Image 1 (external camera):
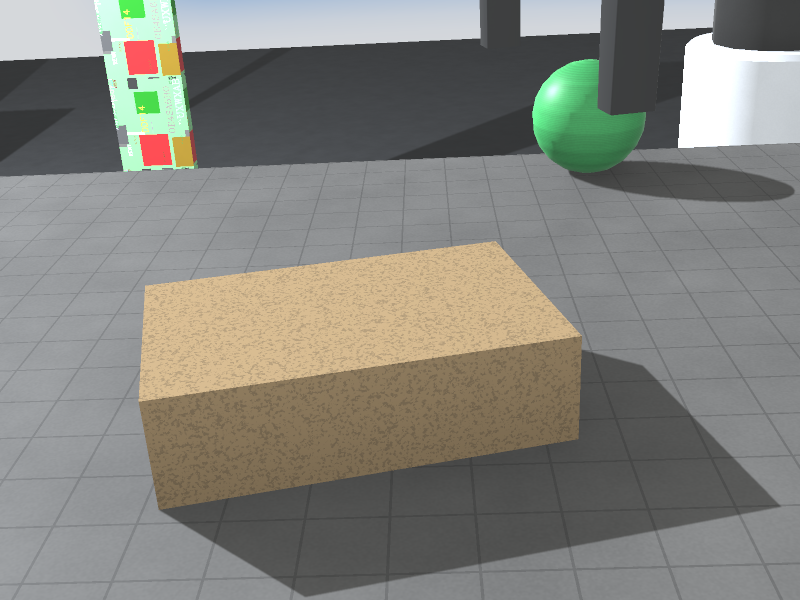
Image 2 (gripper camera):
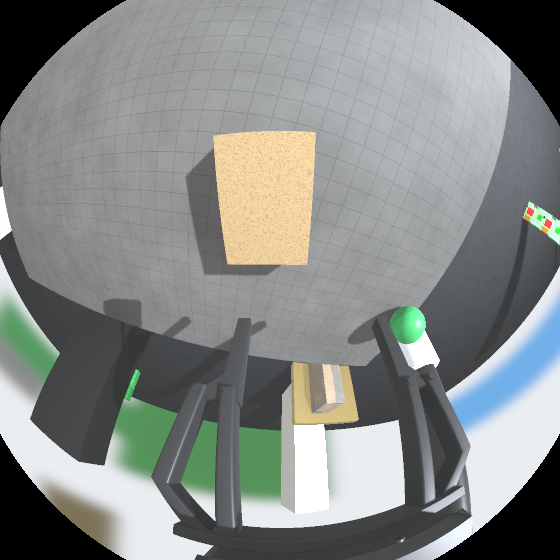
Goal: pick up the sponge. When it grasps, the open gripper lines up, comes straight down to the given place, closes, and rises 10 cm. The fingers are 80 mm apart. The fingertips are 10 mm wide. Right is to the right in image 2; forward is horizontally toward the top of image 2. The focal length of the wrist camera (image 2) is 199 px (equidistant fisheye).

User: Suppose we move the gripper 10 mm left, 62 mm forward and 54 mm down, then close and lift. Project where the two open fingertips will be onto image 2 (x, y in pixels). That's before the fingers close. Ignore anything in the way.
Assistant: (239, 199) and (354, 203)

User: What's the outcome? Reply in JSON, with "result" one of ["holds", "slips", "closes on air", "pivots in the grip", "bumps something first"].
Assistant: {"result": "bumps something first"}
